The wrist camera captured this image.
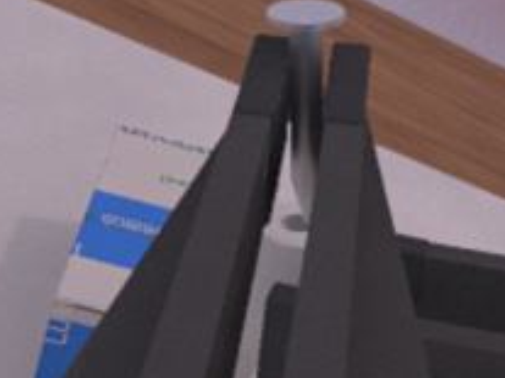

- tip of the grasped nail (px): (307, 221)
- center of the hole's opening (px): (298, 222)
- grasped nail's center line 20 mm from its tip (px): (306, 97)
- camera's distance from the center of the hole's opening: 19.1 cm
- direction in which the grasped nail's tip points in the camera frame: [-0.02, 0.91, 0.42]
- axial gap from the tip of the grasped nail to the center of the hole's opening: 8 mm
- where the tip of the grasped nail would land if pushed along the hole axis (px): (303, 269)
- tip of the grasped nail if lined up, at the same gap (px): (302, 177)

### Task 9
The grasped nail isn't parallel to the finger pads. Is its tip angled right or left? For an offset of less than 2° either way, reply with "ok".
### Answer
right

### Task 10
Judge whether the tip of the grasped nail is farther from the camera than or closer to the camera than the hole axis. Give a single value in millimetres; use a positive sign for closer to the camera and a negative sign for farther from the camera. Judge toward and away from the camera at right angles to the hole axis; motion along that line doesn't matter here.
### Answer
+14

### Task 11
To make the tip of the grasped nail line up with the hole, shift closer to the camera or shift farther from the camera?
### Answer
farther

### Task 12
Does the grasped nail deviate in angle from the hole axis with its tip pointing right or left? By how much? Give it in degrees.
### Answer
4° right

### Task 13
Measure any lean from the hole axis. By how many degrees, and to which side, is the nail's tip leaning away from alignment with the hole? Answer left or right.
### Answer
4 degrees, right
